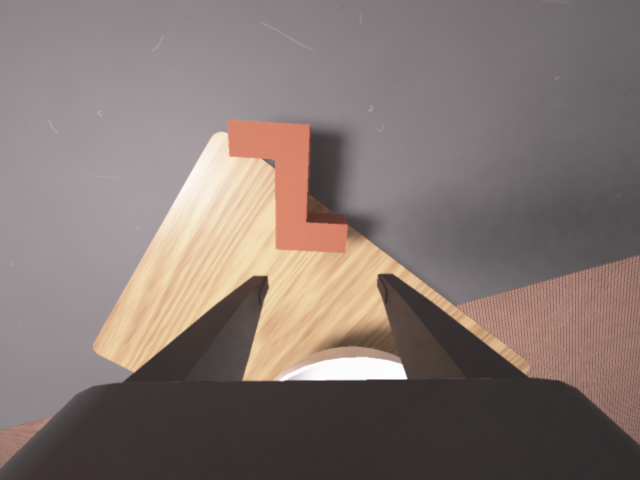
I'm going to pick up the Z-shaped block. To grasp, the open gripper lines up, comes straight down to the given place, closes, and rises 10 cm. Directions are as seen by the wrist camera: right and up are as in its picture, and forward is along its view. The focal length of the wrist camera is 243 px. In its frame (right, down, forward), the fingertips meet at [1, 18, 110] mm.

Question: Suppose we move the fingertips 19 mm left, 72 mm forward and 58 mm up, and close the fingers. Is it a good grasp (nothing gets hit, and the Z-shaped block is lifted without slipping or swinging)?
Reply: Yes.

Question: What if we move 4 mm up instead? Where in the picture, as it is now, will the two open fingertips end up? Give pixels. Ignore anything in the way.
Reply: [268, 272] and [377, 270]

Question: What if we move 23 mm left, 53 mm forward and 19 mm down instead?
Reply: [251, 297] and [324, 295]

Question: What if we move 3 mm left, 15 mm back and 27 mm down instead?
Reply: [253, 355] and [378, 354]

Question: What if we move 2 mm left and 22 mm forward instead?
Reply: [272, 274] and [362, 273]

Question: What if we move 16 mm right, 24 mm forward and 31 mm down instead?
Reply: [305, 329] and [395, 328]

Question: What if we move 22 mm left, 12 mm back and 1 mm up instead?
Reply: [205, 285] and [328, 283]

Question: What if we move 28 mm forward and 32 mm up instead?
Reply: [279, 216] and [365, 214]

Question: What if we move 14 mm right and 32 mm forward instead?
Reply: [304, 272] and [388, 270]
